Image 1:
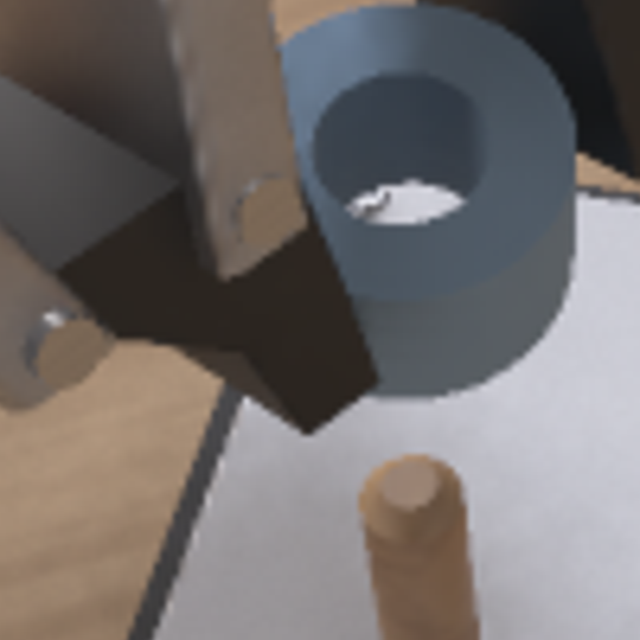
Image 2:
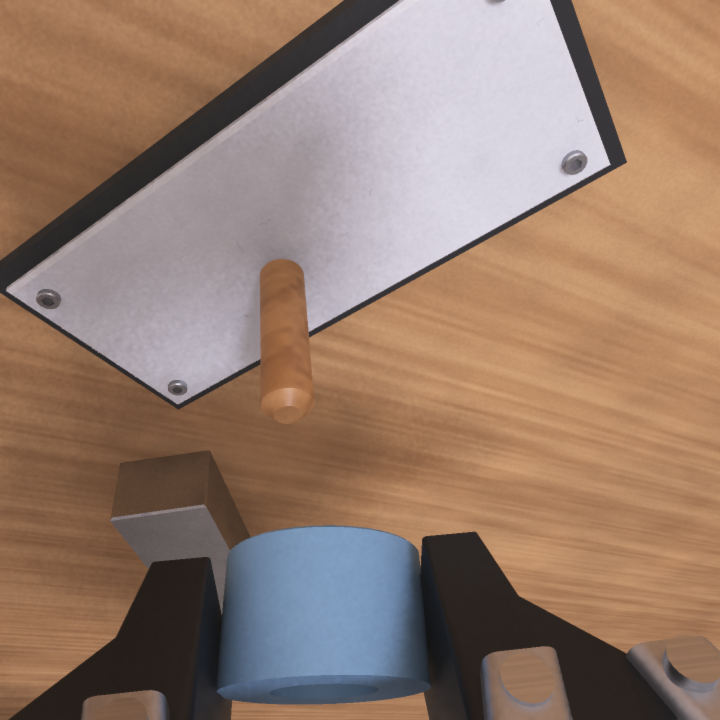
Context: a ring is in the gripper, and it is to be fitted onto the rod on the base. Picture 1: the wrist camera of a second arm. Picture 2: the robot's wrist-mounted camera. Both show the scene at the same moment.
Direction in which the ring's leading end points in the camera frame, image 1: [-0.08, 0.52, 0.85]
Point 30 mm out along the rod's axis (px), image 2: (296, 608)
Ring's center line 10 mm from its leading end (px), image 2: (324, 642)
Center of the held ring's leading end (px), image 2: (323, 557)
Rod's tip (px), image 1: (410, 484)
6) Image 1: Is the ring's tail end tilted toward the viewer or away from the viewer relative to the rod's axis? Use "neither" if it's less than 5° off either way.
Toward
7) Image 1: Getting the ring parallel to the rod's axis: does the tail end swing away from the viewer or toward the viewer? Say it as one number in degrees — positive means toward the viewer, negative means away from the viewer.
-9
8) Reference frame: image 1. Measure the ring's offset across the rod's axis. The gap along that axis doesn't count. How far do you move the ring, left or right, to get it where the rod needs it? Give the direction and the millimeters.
2.1 mm left
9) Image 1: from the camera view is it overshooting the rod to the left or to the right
to the right
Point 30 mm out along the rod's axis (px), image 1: (378, 249)
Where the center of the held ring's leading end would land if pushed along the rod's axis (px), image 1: (432, 445)
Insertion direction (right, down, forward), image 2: [-0.11, -0.73, 0.67]
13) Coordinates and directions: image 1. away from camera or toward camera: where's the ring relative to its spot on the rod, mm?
away from camera, 3.4 mm
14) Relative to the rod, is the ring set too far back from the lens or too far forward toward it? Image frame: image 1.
Too far back from the lens, 3.4 mm.
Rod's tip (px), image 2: (288, 415)
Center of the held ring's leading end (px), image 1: (409, 255)
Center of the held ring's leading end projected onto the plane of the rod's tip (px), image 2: (312, 407)
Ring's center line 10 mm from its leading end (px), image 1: (404, 185)
